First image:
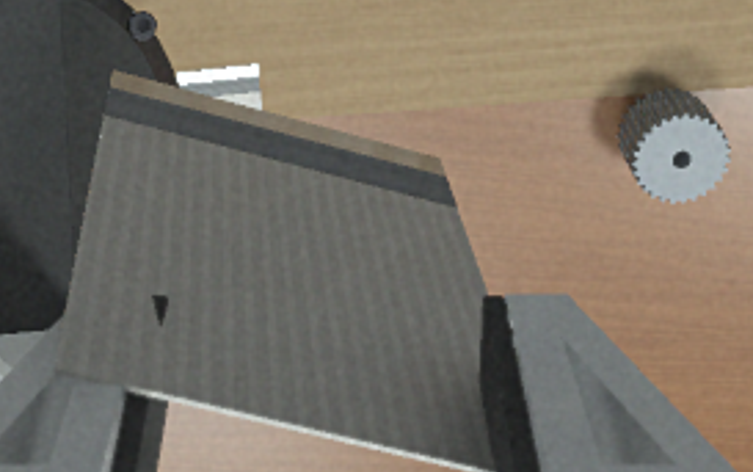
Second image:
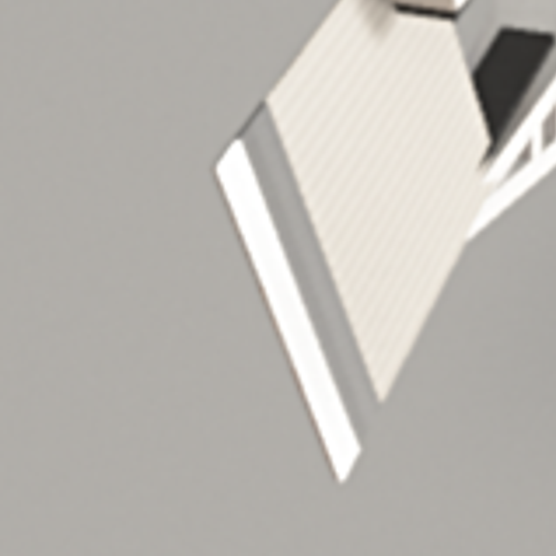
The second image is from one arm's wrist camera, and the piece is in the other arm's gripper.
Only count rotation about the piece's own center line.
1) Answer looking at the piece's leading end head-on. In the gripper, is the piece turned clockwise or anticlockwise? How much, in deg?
Anticlockwise, 17.3 degrees
